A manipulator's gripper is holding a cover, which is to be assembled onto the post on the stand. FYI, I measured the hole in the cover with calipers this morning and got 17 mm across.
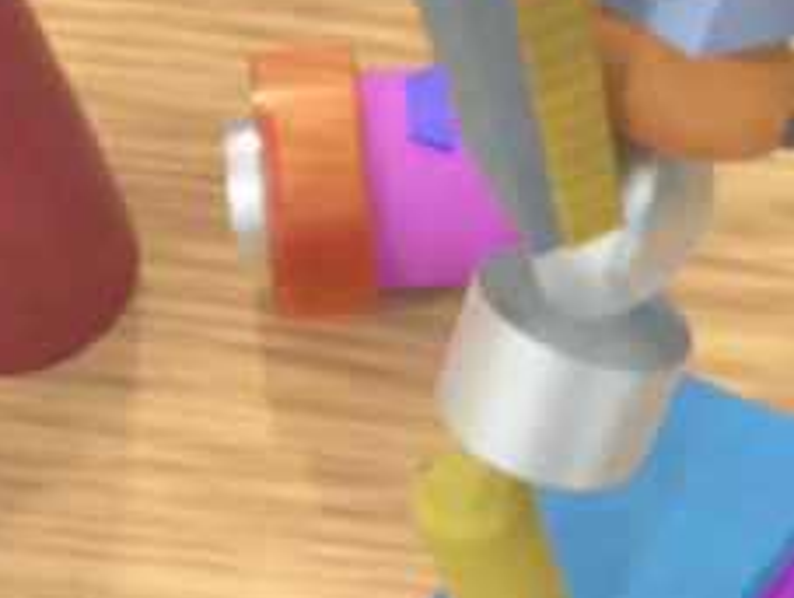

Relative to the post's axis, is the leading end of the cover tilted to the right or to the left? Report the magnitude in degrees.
left, 32°
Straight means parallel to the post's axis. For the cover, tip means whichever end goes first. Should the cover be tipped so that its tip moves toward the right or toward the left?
Its tip should move toward the right.
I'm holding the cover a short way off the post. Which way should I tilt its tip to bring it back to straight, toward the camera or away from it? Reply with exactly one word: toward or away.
away
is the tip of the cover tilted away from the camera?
no
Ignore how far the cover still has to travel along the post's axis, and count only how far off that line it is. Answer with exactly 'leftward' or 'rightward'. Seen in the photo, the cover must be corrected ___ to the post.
leftward
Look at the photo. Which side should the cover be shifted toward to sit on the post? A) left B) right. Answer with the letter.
A
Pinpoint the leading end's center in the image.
(539, 423)
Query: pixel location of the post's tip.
(467, 481)
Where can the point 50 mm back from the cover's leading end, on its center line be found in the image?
(698, 20)
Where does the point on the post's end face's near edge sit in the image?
(477, 515)
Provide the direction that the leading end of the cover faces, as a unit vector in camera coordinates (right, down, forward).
[-0.29, 0.71, 0.64]
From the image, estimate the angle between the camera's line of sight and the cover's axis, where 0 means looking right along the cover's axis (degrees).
60°
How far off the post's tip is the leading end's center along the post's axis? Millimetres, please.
7.2 mm
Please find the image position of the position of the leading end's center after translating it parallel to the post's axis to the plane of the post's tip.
(549, 461)
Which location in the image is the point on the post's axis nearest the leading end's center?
(454, 444)
